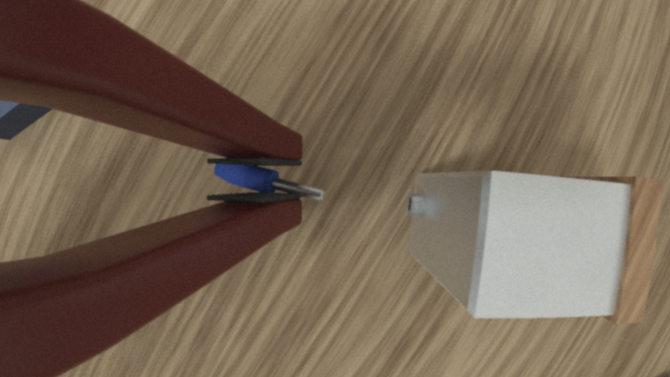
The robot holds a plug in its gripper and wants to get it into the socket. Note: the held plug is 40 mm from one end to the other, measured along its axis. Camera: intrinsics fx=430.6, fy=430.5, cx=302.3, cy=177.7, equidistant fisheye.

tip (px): (324,195)
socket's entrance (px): (409,204)
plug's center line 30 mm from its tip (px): (242,174)
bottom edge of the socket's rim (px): (409,211)
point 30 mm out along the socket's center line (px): (315,196)
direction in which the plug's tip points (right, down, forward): [0.91, 0.22, -0.35]

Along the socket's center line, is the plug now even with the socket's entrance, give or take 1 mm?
no
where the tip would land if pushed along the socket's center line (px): (410,202)
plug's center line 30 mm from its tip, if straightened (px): (230,187)
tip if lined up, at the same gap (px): (324,197)

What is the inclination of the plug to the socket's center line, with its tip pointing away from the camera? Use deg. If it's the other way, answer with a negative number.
-16

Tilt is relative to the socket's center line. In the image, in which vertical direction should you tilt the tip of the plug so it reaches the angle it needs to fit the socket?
Up

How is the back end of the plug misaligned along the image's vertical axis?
Tilted up

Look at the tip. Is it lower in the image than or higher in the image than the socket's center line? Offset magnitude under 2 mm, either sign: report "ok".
ok

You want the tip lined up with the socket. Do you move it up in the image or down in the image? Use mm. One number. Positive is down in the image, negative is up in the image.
0.5
